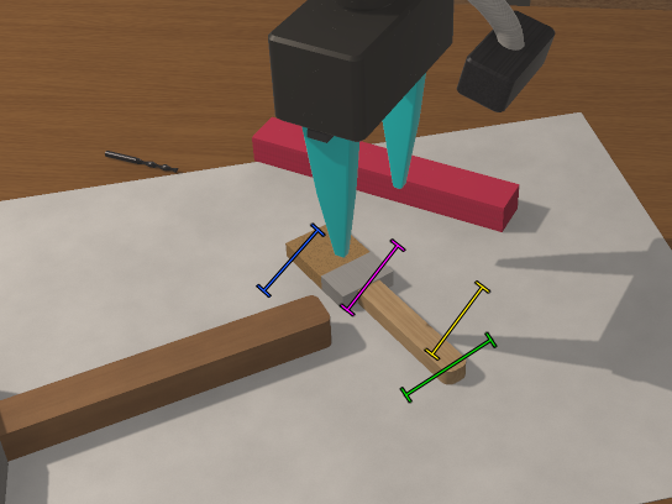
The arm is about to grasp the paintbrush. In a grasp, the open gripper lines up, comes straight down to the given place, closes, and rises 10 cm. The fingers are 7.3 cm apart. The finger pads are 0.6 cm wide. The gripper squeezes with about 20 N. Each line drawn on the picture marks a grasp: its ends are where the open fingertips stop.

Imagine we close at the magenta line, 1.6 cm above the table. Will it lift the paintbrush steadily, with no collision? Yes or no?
No
